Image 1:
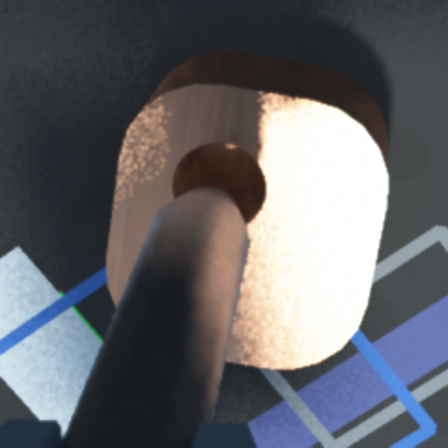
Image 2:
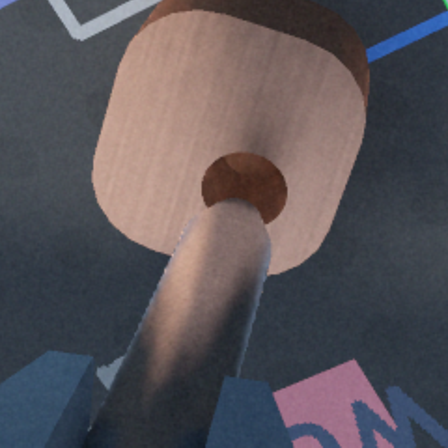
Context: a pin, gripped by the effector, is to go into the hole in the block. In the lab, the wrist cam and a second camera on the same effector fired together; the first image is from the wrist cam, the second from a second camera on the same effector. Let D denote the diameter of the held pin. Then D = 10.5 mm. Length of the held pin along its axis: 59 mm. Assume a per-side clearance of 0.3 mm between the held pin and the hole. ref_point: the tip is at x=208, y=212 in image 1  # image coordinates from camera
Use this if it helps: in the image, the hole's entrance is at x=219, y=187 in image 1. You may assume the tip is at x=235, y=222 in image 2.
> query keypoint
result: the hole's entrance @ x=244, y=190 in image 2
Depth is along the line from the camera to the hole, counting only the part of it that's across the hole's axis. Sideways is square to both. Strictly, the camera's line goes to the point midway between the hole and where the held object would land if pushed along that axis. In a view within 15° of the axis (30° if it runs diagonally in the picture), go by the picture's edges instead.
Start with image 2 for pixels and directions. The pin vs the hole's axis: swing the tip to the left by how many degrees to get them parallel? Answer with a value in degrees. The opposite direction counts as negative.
2

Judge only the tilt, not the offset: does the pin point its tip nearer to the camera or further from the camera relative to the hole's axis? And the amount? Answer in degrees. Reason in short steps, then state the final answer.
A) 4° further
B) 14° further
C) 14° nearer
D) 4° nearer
If it were straight, the pin would be seen about 33° from end-on
It's seen about 29° from end-on
Its rear end leans 33 - 29 = 4° nearer to the camera, so its tip points further from the camera
Answer: A

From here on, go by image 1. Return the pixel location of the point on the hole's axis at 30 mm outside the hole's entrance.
x=164, y=321

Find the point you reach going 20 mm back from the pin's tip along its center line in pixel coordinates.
x=175, y=317

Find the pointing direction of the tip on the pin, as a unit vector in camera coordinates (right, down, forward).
[0.00, -0.31, 0.95]

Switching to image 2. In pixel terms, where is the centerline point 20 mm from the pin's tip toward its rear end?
x=200, y=316

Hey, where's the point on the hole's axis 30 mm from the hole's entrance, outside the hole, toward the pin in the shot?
x=197, y=345

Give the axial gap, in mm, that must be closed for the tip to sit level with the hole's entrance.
7.2 mm

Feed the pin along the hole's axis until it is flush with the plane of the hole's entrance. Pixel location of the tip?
x=244, y=191

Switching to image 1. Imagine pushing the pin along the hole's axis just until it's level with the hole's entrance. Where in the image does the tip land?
x=218, y=186

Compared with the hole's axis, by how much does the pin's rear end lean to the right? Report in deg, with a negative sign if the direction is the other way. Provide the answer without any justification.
3

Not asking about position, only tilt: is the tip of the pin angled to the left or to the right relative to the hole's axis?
left
